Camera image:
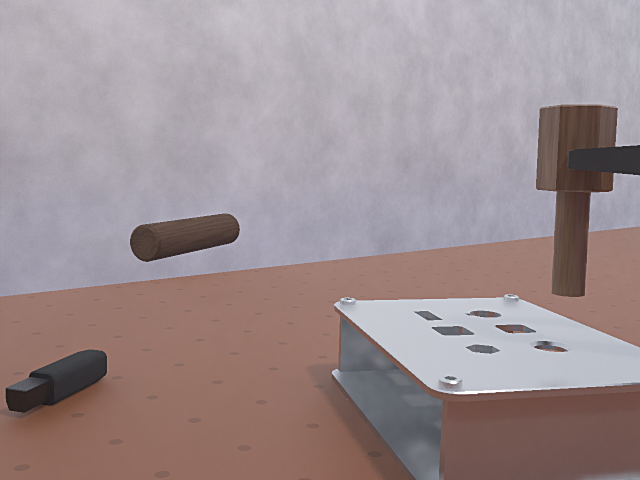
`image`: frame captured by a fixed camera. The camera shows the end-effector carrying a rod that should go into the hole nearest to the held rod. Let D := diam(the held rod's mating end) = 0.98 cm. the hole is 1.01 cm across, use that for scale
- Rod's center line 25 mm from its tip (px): x=572, y=211
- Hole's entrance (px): x=550, y=346
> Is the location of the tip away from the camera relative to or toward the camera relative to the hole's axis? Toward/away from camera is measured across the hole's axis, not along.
Away
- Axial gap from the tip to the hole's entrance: 16.0 mm
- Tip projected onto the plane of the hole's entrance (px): x=564, y=344
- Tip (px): x=567, y=293
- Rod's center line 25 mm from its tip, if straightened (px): x=573, y=211
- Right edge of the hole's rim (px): x=568, y=348
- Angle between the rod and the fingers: 90°
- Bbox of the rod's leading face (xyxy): [551, 290, 584, 296]
